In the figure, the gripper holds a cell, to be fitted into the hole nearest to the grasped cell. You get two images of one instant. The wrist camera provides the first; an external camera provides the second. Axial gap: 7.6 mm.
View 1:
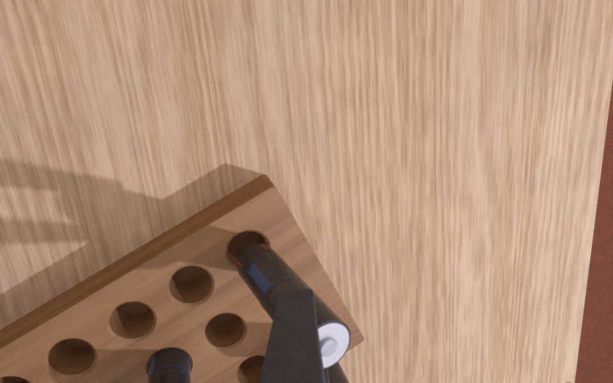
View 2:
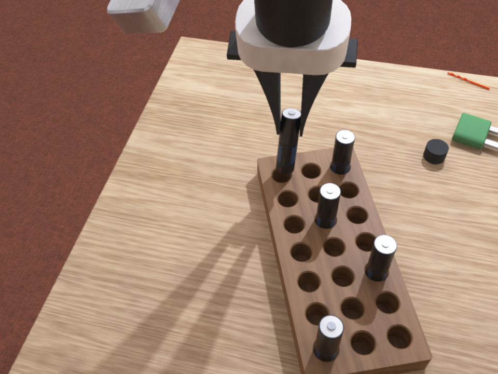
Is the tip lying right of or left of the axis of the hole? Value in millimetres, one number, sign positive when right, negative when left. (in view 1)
+2

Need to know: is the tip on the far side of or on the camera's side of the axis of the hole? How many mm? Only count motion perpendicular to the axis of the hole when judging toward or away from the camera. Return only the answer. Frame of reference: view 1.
3 mm to the far side

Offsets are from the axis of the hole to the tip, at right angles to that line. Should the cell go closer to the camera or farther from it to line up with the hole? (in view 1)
Closer

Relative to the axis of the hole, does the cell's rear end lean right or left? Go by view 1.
right

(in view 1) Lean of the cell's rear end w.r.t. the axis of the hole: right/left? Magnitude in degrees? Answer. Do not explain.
10° right

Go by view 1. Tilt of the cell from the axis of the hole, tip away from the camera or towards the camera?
towards

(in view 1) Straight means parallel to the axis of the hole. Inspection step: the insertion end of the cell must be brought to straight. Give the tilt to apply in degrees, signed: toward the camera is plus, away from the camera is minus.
-4°
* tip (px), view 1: (256, 262)
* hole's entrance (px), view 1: (248, 251)
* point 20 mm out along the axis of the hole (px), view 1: (255, 270)
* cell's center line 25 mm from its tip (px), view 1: (278, 288)
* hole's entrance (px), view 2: (281, 174)
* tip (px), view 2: (284, 168)
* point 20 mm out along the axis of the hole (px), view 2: (282, 161)
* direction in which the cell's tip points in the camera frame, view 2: [-0.05, 0.74, 0.67]
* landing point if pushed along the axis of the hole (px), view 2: (284, 173)
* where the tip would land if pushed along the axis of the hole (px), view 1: (253, 255)
